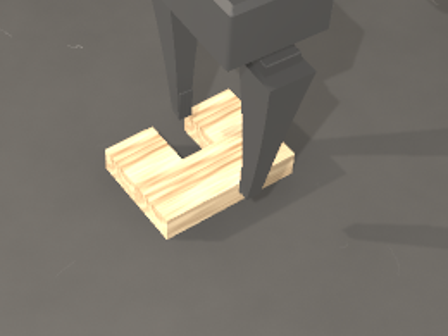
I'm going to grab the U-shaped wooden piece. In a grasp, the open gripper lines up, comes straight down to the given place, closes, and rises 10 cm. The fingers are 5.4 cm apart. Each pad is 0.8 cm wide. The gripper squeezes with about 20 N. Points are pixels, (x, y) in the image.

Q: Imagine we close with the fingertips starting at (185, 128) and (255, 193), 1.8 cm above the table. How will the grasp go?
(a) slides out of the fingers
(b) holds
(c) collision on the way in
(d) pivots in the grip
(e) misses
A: e
